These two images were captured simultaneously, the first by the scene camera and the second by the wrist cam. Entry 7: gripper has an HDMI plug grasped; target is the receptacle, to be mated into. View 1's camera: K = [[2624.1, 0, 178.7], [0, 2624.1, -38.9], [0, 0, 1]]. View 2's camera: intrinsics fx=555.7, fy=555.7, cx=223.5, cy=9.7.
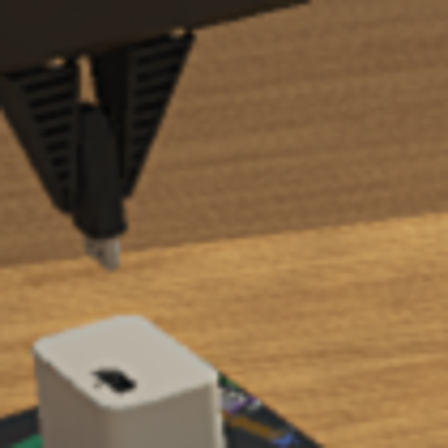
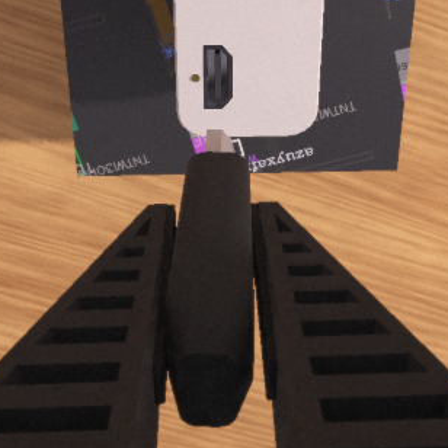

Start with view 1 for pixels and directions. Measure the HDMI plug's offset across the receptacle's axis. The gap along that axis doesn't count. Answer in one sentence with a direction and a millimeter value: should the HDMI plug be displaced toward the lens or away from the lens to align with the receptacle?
It should be displaced 1 mm away from the lens.
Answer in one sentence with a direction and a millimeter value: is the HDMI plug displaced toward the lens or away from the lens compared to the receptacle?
It is displaced 1 mm toward the lens.
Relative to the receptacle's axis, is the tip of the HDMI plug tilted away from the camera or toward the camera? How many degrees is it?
away, 1°
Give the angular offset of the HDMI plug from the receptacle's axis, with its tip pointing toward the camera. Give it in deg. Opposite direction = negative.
-1
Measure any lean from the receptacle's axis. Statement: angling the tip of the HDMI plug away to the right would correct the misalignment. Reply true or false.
false
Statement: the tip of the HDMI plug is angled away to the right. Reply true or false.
true
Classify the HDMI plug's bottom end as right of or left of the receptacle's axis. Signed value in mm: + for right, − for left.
0
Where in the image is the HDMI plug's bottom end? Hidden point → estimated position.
(105, 261)
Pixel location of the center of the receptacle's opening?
(116, 380)
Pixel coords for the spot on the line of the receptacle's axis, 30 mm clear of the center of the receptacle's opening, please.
(105, 274)
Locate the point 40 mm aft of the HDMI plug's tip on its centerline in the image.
(83, 117)
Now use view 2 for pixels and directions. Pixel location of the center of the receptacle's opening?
(218, 77)
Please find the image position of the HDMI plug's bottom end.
(219, 163)
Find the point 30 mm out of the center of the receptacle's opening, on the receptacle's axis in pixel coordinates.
(220, 145)
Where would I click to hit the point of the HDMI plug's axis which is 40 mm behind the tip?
(208, 367)
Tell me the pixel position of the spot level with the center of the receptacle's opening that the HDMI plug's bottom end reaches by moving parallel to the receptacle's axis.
(216, 82)
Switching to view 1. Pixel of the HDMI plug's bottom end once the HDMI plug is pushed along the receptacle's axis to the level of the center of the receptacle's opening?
(117, 382)
